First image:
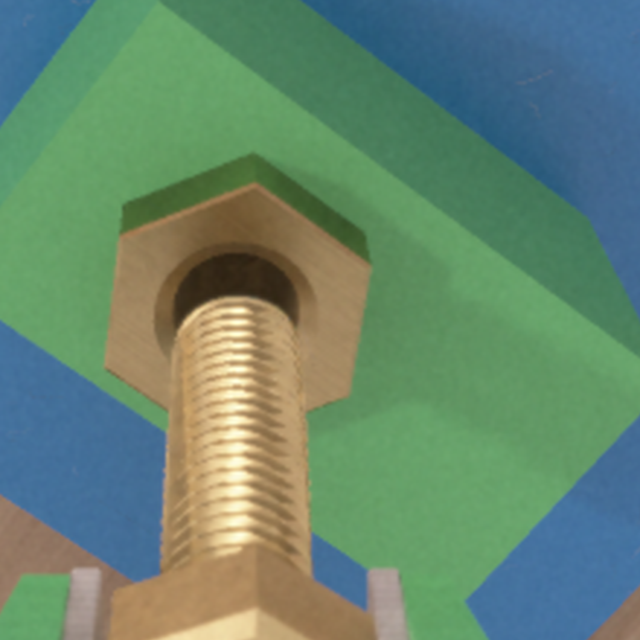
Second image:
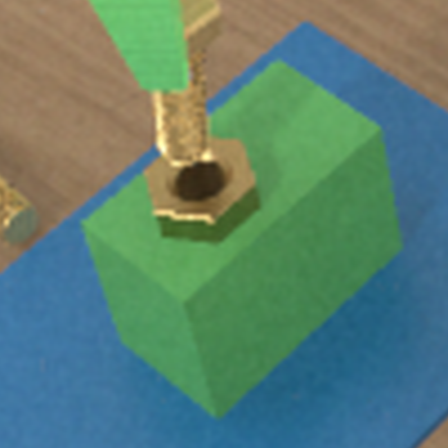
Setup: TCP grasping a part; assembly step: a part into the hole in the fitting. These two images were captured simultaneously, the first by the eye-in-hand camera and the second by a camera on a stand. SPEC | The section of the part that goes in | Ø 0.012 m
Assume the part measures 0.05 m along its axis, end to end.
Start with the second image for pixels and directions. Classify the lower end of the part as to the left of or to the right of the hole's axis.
left
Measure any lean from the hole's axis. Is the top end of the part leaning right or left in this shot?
Right.
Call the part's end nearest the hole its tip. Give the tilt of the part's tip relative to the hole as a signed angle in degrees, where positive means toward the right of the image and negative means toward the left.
-7°
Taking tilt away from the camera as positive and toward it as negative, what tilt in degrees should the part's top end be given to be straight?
+3°
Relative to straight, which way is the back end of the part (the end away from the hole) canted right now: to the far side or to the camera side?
Camera side
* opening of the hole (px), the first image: [236, 319]
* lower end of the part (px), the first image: [237, 348]
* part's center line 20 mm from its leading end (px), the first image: [237, 478]
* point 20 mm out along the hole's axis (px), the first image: [237, 411]
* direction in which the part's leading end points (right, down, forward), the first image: [0.01, -0.49, 0.87]
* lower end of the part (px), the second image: [183, 145]
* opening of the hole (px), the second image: [198, 175]
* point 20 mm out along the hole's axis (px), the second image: [184, 120]
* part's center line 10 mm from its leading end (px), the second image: [181, 118]
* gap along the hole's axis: 10.8 mm
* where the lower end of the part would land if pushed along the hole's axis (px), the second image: [191, 175]
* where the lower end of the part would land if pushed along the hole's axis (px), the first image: [236, 302]
